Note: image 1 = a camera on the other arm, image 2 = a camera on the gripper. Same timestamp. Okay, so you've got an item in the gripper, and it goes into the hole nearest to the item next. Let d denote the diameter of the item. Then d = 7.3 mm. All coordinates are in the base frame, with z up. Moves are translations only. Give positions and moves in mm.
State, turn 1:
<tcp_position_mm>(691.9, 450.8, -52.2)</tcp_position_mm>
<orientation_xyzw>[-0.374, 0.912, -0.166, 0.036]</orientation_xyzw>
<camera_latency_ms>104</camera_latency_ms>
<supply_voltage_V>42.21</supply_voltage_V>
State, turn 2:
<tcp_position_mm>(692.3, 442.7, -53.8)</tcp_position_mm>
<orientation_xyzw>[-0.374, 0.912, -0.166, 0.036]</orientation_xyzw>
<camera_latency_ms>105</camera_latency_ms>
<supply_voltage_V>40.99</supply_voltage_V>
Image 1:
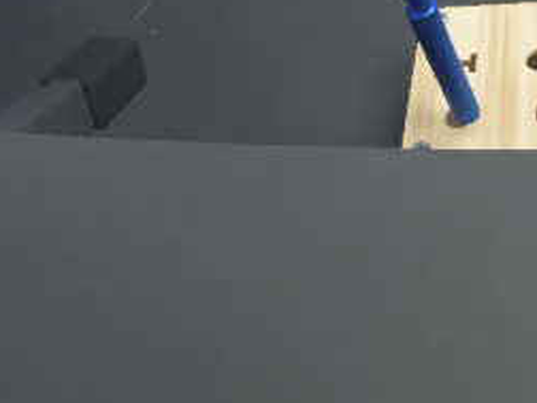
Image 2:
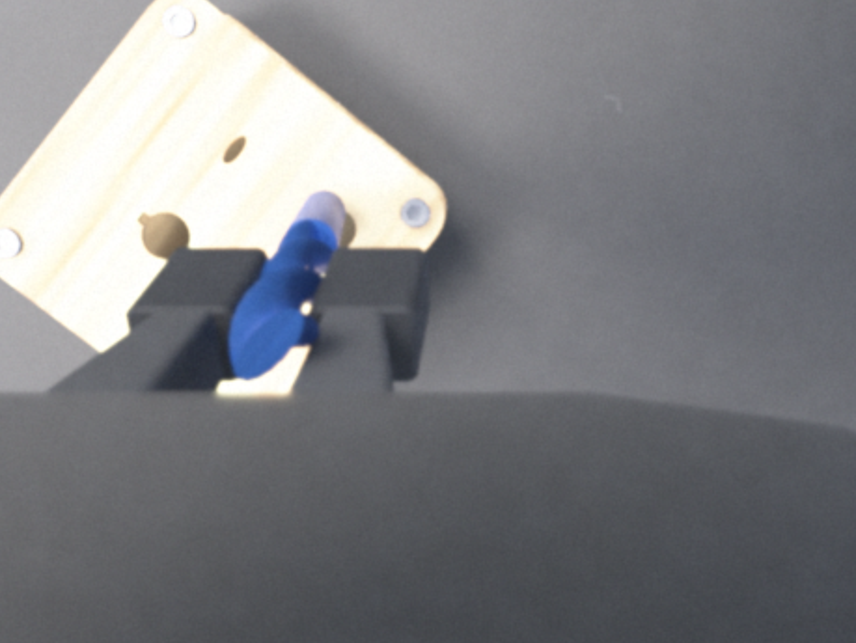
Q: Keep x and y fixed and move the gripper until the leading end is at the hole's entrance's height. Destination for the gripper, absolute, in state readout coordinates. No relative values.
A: (692.3, 442.7, -56.7)

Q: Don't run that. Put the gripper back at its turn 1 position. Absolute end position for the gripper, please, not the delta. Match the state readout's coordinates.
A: (691.9, 450.8, -52.2)

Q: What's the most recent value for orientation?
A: [-0.374, 0.912, -0.166, 0.036]
